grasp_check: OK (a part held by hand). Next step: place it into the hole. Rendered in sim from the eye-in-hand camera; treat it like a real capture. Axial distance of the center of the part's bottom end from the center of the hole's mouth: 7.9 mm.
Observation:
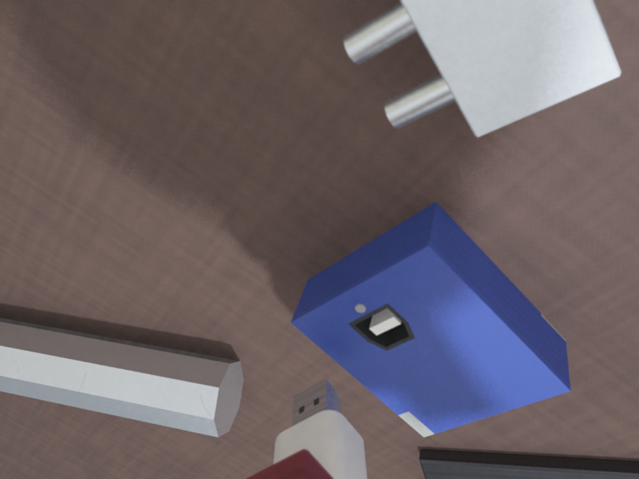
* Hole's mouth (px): [384, 329]
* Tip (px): [319, 398]
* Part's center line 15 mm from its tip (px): [319, 453]
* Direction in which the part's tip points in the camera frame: [0.00, -0.42, 0.91]
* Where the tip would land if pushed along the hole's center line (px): [328, 368]
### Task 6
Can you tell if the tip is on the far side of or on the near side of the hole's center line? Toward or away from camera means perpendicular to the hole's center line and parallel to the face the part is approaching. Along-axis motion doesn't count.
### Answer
Far side
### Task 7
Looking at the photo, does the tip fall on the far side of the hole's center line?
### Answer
Yes
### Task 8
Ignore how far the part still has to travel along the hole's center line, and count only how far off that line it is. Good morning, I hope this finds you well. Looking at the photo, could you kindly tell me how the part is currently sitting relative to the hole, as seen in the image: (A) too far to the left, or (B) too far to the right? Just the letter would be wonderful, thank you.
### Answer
A
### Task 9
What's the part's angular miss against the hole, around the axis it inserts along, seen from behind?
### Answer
10 degrees clockwise
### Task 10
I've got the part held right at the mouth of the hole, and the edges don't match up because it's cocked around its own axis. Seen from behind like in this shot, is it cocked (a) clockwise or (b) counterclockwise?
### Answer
a
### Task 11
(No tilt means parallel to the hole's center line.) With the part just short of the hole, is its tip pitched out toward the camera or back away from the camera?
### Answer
Back away from the camera
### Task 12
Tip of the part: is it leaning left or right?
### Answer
Left.
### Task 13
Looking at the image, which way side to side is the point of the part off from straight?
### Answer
Left
